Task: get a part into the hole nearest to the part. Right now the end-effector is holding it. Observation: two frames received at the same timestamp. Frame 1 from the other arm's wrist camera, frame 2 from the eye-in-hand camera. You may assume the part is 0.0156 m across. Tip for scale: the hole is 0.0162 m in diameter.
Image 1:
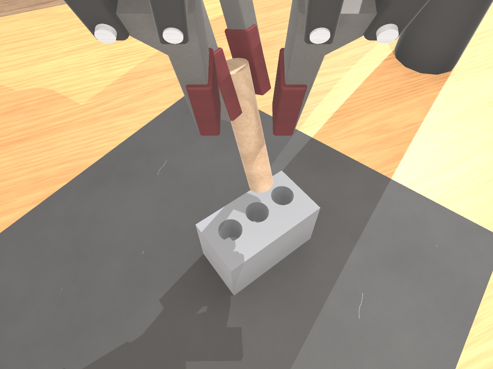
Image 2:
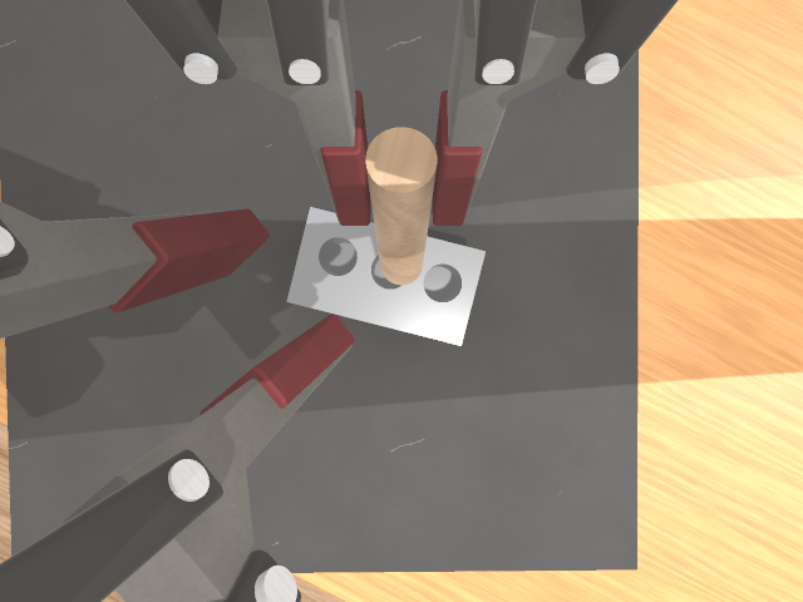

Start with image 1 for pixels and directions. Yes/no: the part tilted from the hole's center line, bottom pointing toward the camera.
yes
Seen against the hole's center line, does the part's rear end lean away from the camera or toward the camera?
away
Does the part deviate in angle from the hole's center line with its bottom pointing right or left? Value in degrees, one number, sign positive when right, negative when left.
12
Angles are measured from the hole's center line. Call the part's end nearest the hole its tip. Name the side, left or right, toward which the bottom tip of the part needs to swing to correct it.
left
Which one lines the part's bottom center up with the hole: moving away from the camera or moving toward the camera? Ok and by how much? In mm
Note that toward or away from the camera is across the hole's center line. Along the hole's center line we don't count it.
4.4 mm toward
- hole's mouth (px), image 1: (257, 212)
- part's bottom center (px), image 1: (261, 183)
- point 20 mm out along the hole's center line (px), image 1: (257, 196)
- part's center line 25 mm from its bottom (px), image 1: (253, 153)
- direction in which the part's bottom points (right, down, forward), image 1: [0.20, 0.69, 0.70]
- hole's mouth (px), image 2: (390, 270)
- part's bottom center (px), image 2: (401, 264)
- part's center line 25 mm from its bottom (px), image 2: (401, 242)
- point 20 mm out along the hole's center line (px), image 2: (389, 268)
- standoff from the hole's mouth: 27.6 mm
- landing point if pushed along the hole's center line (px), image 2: (401, 267)
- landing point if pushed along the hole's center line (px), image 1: (260, 206)
